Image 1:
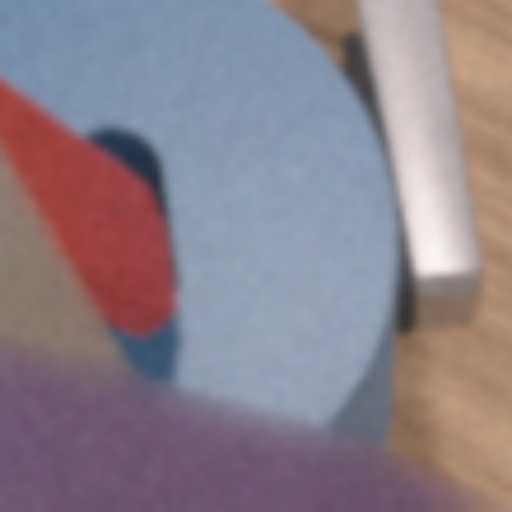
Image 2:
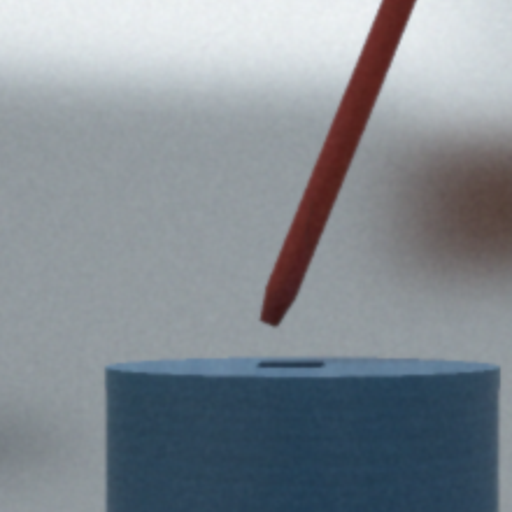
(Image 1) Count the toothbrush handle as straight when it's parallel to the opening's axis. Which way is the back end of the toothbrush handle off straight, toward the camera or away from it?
Away from the camera, by 6°.
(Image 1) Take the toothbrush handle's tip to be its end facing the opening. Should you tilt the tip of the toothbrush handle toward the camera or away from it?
away
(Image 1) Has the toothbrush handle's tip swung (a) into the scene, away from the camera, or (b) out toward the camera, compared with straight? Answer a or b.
b
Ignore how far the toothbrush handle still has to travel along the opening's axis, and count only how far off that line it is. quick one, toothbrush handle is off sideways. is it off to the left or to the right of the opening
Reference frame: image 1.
to the right
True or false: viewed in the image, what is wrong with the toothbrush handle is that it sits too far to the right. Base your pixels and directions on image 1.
True
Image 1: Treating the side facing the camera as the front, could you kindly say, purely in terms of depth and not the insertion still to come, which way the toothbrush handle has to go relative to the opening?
Toward the back
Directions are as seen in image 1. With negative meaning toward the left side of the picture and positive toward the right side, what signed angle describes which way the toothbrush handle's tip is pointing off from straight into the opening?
+22°
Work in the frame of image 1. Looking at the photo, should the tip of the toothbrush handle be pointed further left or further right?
It should be pointed further left.
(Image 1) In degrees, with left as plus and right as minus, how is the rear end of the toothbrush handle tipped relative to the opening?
+22°
